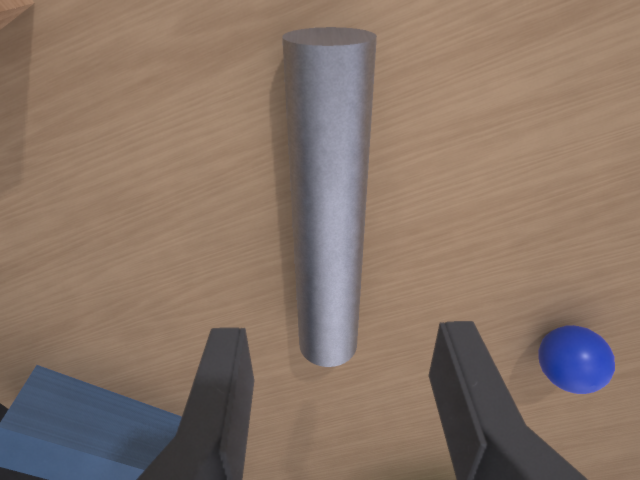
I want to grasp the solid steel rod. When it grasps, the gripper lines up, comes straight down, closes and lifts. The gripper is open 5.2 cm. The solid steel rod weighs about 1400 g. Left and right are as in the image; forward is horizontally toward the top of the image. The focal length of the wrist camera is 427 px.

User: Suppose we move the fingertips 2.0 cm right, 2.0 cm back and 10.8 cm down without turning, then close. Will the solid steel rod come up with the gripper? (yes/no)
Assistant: no

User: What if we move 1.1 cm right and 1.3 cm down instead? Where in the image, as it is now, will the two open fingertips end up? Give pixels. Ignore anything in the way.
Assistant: [291, 321] and [459, 316]

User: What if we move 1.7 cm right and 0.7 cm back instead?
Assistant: [311, 368] and [488, 363]
